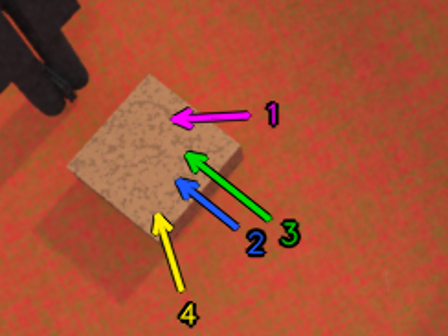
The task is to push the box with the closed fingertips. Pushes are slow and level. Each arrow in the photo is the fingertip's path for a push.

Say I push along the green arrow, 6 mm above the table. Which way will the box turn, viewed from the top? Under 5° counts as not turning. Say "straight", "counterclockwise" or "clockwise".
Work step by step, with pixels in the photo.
The push goes from (268, 218) to (188, 155).
In the photo, it goes mostly left.
The center of mass is at (157, 162).
The push's line passes above the center of mass.
Pushing left, above the center of mass, turns it counterclockwise.
Answer: counterclockwise
